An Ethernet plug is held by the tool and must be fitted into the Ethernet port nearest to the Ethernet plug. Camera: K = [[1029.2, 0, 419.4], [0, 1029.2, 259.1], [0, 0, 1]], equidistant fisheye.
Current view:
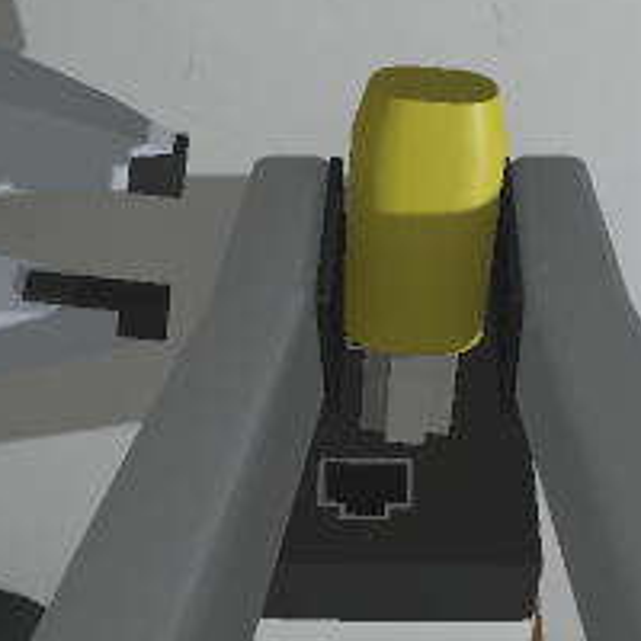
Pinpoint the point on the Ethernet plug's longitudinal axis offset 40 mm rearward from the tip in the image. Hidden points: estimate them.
(428, 148)
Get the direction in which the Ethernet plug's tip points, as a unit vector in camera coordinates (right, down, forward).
[-0.08, 0.84, 0.53]
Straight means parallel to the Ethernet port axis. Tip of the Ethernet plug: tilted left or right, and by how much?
Left by 4°
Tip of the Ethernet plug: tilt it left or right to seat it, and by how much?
Right by 4°
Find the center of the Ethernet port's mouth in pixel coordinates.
(365, 482)
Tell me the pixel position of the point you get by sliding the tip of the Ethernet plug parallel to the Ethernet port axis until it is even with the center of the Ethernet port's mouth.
(404, 486)
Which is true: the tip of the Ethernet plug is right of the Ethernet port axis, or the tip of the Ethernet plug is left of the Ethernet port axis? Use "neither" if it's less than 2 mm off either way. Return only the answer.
right
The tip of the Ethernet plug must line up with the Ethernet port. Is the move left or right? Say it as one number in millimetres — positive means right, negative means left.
-5.7
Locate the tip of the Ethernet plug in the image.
(404, 416)
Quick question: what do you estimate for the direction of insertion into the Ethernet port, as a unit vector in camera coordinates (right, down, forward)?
[-0.02, 0.74, 0.67]
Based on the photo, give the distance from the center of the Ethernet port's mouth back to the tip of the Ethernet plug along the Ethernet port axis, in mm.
16.1 mm
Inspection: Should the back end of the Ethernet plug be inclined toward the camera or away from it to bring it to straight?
The back end should be inclined 10° toward the camera.
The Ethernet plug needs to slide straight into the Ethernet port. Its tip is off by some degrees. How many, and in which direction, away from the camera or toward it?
10 degrees, toward the camera.
